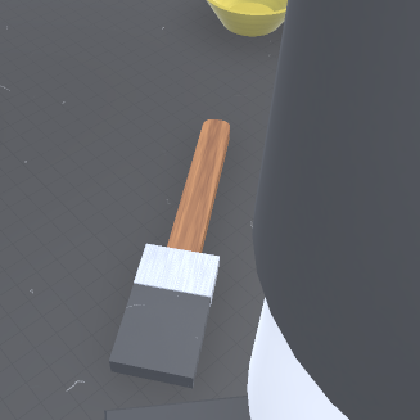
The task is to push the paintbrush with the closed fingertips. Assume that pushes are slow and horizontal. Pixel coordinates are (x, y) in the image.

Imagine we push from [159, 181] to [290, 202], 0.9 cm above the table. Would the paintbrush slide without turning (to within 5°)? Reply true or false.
false
